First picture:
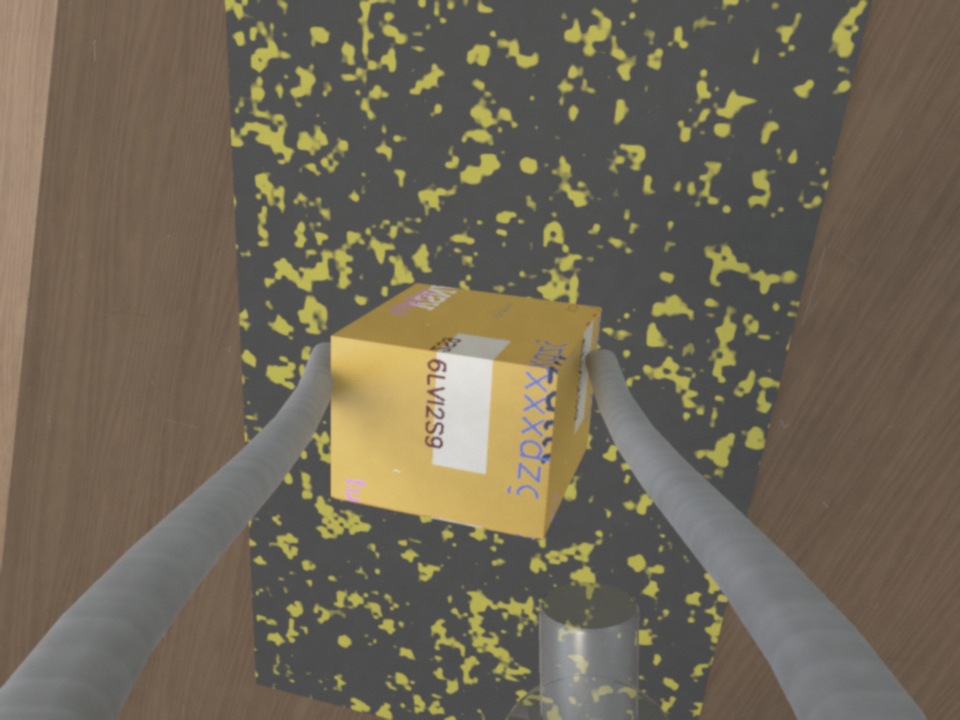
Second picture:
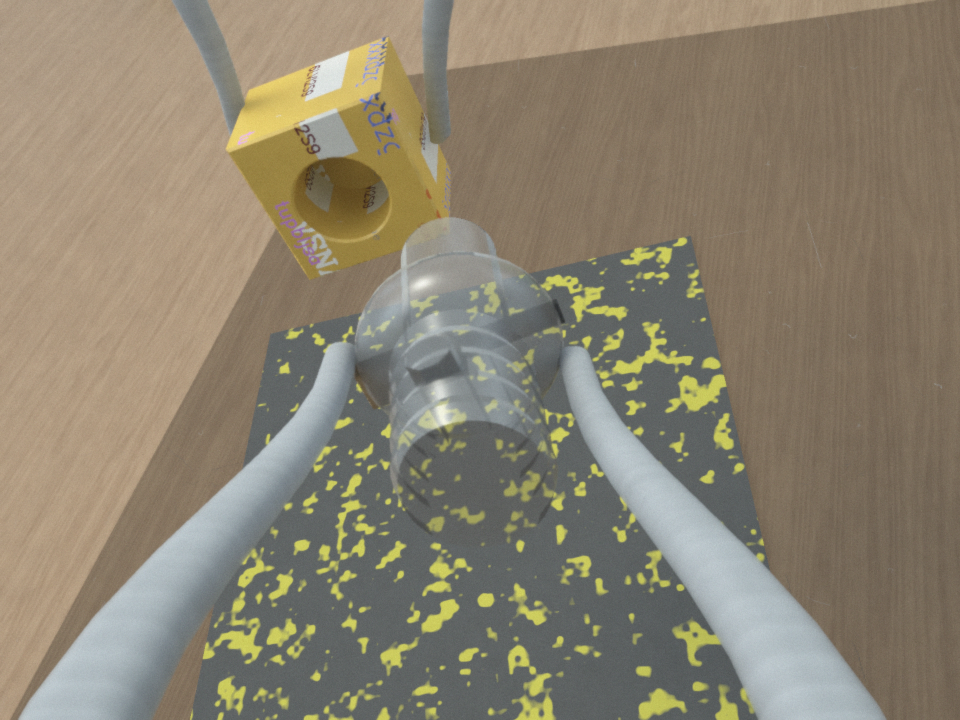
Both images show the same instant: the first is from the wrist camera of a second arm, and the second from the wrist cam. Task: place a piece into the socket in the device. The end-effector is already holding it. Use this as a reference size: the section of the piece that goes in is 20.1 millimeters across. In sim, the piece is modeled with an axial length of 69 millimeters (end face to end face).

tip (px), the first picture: (588, 604)
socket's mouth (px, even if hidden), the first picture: (467, 468)
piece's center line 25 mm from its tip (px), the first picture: (588, 714)
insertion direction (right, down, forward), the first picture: [0.05, -0.94, -0.33]
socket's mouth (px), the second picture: (341, 201)
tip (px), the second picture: (448, 258)
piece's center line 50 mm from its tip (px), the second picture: (467, 408)
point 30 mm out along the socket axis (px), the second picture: (327, 278)
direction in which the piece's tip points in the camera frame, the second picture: [-0.09, -0.59, 0.80]
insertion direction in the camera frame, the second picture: [-0.01, -0.68, 0.74]
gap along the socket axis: 27.9 mm
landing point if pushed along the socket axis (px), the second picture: (450, 187)
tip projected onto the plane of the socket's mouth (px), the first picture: (602, 479)
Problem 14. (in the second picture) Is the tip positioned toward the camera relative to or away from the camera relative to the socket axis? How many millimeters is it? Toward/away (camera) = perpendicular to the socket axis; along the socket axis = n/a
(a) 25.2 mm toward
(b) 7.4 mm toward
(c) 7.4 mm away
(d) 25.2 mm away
b
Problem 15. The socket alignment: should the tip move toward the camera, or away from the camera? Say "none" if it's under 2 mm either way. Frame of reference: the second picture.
away
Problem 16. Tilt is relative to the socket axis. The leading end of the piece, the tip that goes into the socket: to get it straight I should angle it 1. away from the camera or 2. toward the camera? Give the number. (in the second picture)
2
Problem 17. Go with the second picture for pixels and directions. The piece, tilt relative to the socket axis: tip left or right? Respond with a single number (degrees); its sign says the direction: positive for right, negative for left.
-3
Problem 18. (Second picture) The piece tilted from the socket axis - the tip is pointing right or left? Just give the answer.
left
